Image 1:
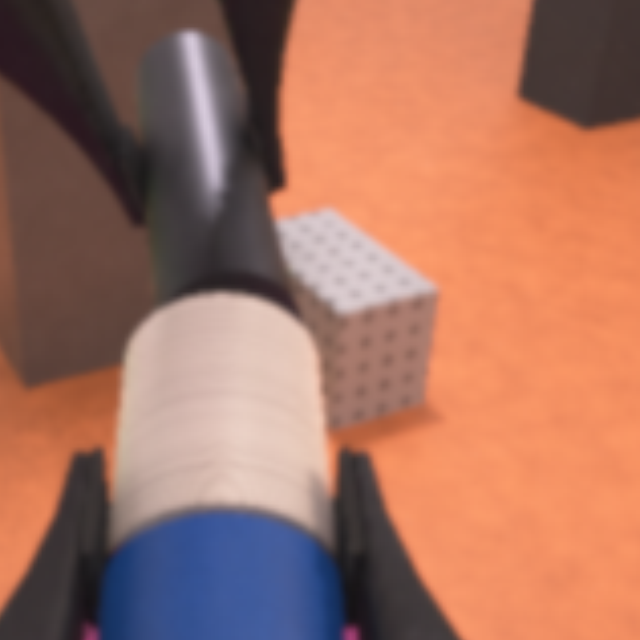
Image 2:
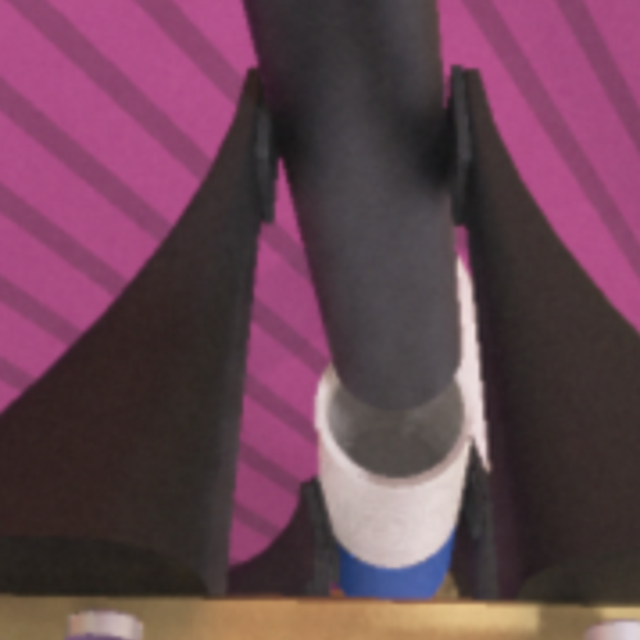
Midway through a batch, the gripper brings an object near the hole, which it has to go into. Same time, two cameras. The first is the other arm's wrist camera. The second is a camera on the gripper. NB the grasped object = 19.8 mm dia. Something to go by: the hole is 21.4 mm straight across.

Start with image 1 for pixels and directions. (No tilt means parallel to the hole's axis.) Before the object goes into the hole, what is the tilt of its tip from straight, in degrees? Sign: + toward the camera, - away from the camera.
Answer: +3°
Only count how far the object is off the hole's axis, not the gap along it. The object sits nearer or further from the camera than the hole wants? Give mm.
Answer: Further, 3.3 mm.
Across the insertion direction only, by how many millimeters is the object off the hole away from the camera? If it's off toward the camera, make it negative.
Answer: +3.3 mm
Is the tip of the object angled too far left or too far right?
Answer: Too far right
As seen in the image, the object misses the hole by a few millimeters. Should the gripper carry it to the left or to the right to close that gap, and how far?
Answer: To the left, 1.1 mm
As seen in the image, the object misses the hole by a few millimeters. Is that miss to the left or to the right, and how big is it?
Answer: To the right, 1.1 mm
